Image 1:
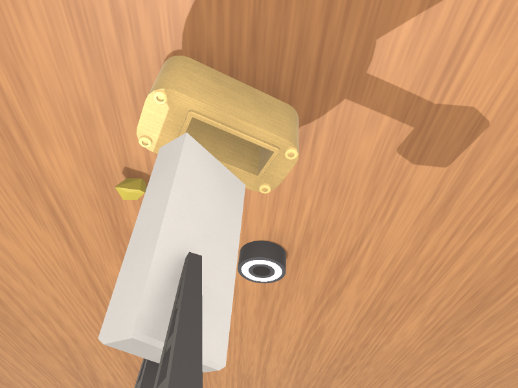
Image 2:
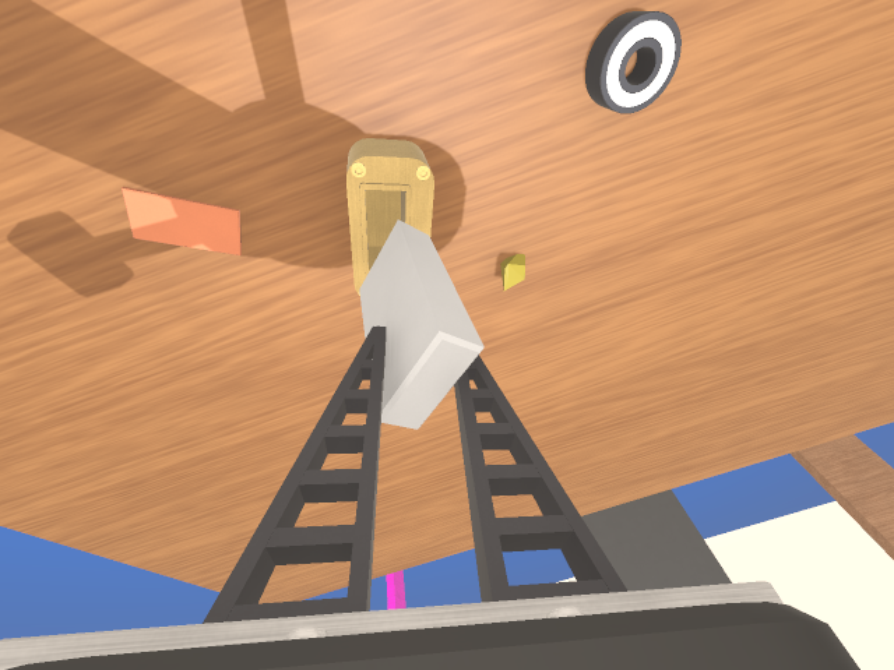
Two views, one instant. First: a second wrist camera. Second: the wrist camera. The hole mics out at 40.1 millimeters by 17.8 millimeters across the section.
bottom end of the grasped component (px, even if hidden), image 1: [205, 164]
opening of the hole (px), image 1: [227, 148]
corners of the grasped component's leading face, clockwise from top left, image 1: [165, 146], [187, 133], [241, 182], [220, 191]
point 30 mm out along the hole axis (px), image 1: [217, 195]
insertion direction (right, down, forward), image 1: [0.07, -0.73, 0.68]
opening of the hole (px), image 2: [386, 233]
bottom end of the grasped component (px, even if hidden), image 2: [393, 261]
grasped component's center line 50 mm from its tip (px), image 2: [411, 327]
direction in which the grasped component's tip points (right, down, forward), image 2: [-0.24, -0.62, 0.75]
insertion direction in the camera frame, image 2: [-0.18, -0.65, 0.74]
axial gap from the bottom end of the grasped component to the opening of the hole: 13.3 mm
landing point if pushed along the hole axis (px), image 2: [391, 247]
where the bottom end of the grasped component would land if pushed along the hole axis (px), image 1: [210, 145]
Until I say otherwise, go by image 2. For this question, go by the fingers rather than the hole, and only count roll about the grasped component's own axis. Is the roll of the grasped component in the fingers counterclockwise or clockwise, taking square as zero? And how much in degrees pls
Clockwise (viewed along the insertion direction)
clockwise, 27.9°
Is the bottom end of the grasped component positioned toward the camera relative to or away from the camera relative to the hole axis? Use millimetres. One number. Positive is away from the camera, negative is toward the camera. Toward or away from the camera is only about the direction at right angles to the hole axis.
7.8
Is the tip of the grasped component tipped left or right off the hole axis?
left
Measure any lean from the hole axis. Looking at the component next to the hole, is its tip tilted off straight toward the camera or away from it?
Its tip is tilted off away from the camera.
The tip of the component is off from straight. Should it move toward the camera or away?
toward
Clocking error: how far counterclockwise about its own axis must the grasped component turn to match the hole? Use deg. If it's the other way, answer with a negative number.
28.1
